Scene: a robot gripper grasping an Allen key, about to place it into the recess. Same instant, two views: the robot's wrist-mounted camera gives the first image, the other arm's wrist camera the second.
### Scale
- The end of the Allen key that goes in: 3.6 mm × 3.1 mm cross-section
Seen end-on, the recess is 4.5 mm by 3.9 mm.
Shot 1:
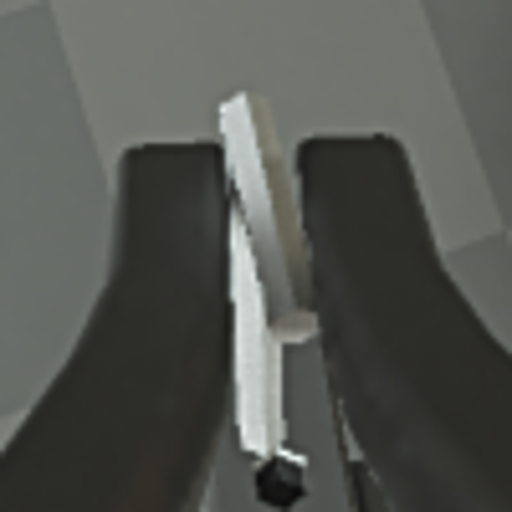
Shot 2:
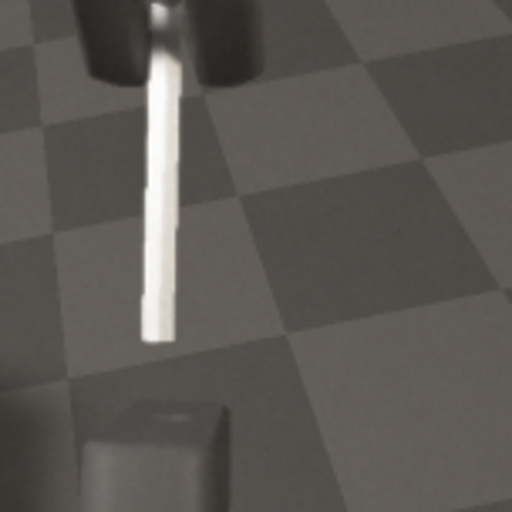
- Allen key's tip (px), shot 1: (261, 432)
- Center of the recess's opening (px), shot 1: (280, 479)
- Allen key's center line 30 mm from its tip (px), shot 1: (252, 201)
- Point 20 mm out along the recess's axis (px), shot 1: (274, 339)
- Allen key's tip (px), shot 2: (157, 342)
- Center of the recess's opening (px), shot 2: (169, 417)
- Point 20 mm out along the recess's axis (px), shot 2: (173, 221)
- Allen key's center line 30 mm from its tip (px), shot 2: (165, 61)
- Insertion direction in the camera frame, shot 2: [-0.02, 0.98, -0.21]
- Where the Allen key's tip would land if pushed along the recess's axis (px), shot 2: (156, 416)
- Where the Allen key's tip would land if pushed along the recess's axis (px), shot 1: (263, 482)

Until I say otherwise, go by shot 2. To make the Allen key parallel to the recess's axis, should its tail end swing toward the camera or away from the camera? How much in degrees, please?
Away, 1°
